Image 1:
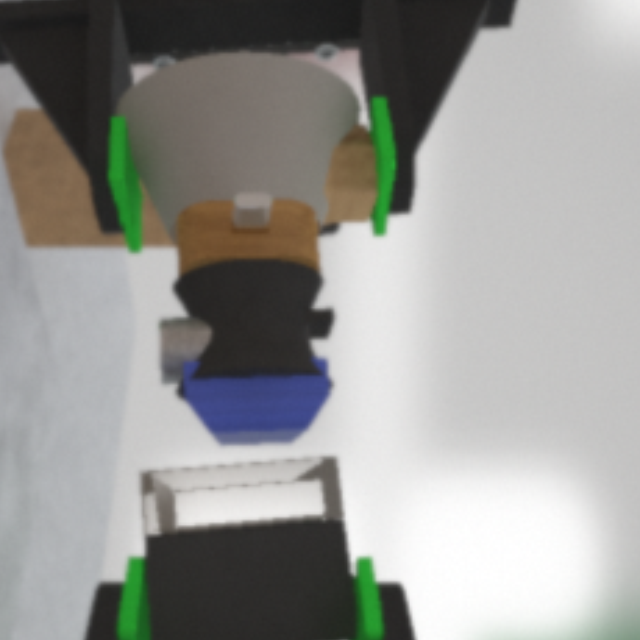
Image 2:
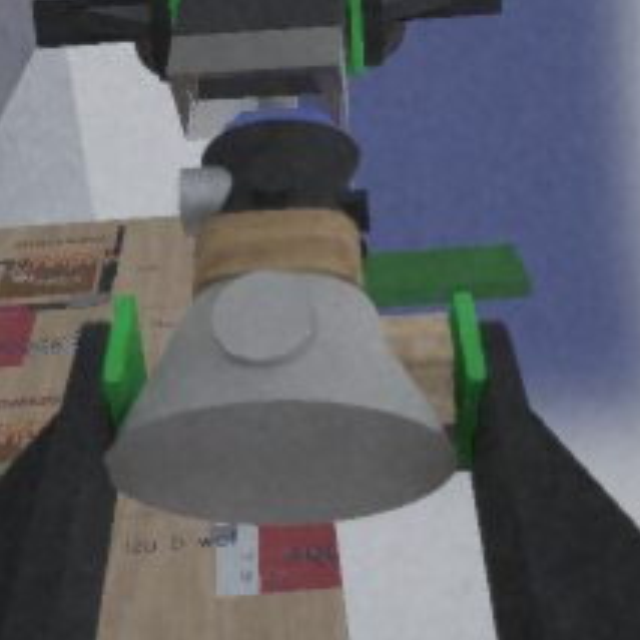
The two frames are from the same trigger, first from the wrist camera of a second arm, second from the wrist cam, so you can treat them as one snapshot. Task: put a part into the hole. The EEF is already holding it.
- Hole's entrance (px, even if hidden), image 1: (236, 476)
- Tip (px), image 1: (257, 438)
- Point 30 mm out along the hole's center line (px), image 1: (218, 296)
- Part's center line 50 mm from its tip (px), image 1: (241, 163)
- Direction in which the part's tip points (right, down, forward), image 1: [0.06, 0.94, -0.33]
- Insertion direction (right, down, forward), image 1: [0.10, 0.95, -0.30]
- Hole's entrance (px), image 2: (259, 104)
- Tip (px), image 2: (280, 124)
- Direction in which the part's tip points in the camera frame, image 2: [0.00, -0.75, 0.66]
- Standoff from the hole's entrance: 6.1 mm
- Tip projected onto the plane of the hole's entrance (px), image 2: (282, 97)
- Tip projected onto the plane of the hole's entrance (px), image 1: (261, 475)
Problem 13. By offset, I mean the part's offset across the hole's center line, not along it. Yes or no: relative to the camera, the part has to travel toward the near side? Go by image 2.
No
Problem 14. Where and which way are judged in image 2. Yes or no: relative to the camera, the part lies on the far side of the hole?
No
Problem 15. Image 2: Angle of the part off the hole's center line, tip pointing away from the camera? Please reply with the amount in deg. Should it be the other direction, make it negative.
2
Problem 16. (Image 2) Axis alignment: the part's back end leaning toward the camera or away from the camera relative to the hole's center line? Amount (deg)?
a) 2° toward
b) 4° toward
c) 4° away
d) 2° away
a
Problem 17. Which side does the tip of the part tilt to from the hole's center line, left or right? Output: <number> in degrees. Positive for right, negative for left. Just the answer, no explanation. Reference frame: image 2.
-2
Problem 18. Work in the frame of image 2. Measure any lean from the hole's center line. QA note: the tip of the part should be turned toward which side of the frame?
Right
